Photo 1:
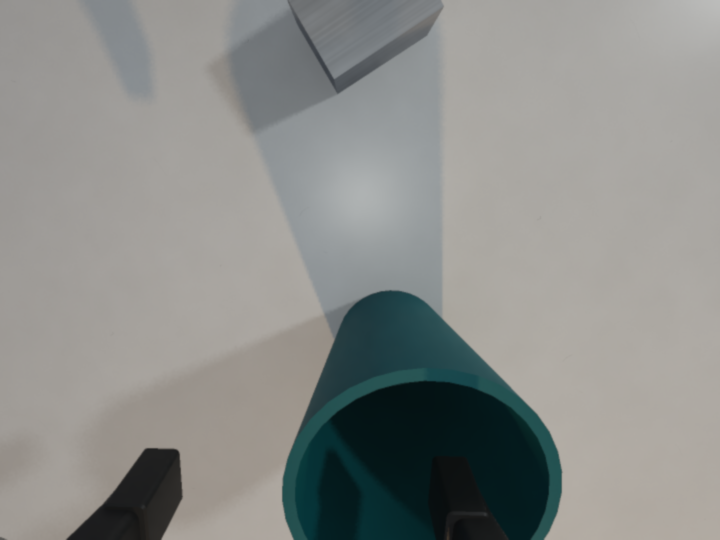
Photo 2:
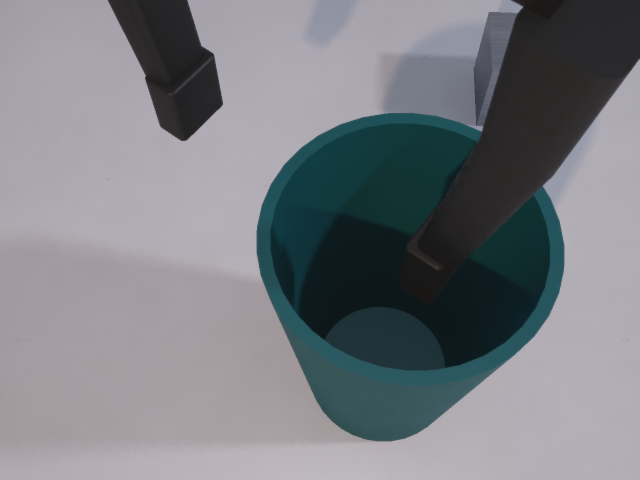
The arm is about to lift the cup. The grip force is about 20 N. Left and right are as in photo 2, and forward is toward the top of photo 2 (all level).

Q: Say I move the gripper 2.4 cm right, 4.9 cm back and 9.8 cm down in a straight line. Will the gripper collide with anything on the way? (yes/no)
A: yes
